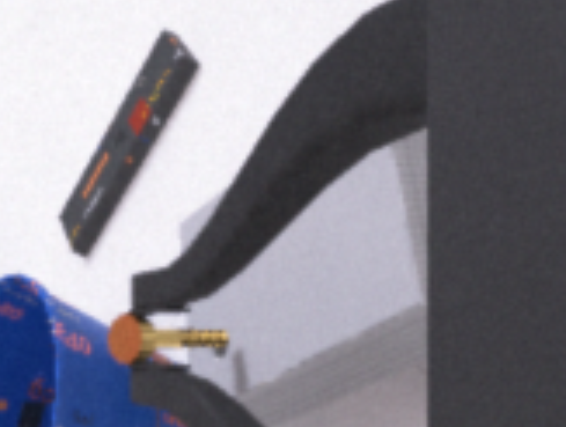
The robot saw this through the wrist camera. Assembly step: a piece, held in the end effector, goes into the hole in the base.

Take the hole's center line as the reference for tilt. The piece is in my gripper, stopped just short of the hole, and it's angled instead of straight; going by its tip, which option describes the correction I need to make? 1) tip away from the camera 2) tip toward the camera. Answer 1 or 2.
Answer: 2
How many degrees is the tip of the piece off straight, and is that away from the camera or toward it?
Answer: 14°, away from the camera
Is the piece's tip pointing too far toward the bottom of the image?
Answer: No
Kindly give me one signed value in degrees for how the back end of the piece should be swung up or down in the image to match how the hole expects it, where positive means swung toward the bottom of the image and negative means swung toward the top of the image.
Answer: -10°
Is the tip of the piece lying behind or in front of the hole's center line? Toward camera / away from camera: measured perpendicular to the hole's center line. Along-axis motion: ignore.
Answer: in front
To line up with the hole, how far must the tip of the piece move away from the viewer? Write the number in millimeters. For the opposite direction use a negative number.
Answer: 5.8
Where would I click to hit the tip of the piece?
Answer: (221, 338)
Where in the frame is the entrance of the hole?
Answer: (219, 346)
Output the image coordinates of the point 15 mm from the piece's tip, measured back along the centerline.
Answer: (172, 338)
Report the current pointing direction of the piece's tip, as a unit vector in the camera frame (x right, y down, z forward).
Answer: [0.71, 0.00, 0.70]
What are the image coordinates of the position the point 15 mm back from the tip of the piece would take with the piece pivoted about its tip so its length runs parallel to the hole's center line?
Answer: (163, 323)
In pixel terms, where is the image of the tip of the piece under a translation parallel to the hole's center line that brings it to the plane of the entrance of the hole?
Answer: (237, 342)
